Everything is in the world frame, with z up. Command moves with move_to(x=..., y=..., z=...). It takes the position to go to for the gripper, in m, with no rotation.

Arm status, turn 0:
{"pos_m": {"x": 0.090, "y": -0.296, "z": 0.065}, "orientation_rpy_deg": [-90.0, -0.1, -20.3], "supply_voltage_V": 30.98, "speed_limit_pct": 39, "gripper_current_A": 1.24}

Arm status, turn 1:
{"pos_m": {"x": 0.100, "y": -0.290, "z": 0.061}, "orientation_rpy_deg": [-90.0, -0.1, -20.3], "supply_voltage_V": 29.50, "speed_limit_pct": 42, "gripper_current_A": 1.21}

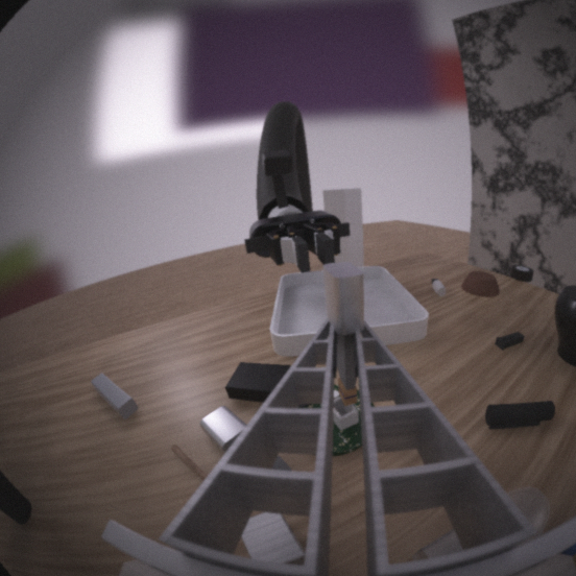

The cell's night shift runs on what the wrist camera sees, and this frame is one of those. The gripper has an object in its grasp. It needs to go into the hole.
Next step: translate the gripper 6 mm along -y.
move_to(x=0.100, y=-0.296, z=0.061)

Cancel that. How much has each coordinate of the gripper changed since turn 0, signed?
{"x": 0.010, "y": 0.006, "z": -0.004}
